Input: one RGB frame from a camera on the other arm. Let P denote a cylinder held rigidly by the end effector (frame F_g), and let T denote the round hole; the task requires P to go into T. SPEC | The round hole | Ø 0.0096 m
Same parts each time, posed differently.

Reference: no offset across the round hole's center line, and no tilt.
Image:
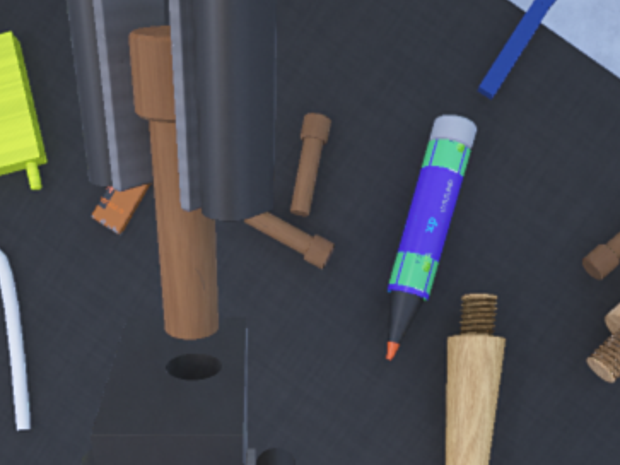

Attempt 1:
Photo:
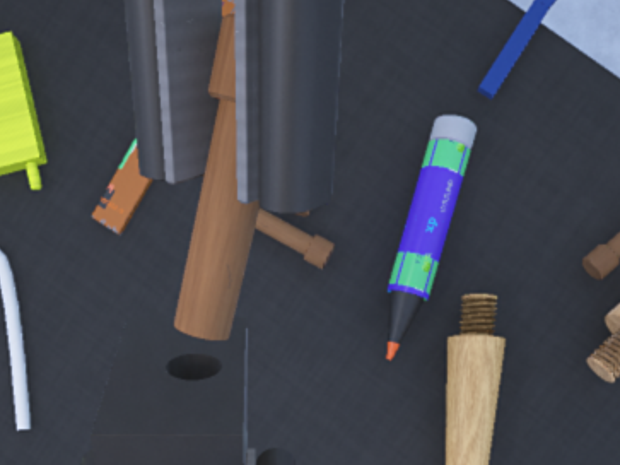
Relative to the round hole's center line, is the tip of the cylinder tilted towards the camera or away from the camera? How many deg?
Towards, 11 degrees
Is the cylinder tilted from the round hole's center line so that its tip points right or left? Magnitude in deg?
Left, 15 degrees
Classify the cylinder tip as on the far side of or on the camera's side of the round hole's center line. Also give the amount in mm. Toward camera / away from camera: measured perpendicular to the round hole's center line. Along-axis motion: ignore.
Camera's side, 7 mm
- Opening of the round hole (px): (194, 366)

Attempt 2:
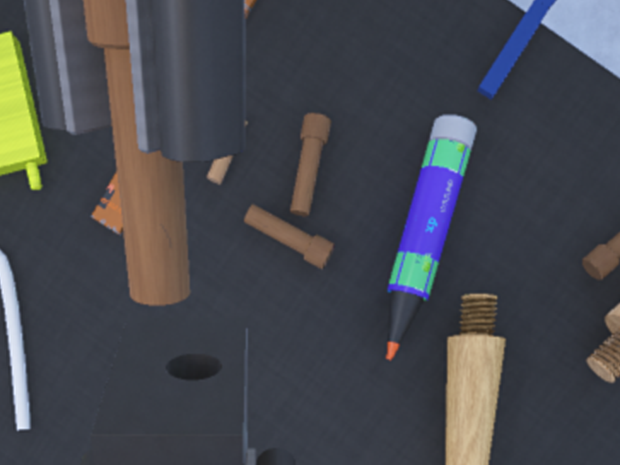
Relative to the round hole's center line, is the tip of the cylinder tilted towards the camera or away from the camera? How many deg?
0 degrees
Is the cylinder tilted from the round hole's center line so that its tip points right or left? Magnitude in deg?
0 degrees
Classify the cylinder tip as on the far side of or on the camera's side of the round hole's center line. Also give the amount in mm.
Camera's side, 9 mm
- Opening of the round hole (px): (194, 366)

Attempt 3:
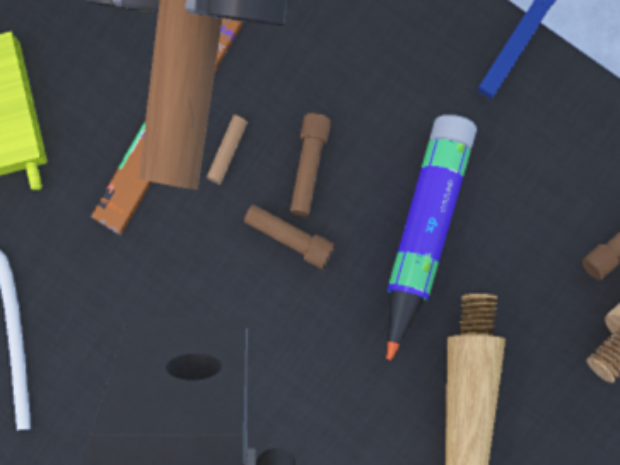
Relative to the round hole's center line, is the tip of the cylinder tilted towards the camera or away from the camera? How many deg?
Towards, 14 degrees
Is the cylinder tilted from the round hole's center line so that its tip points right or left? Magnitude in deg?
Left, 12 degrees
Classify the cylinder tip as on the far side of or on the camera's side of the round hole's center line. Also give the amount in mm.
Far side, 2 mm
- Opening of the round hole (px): (194, 366)
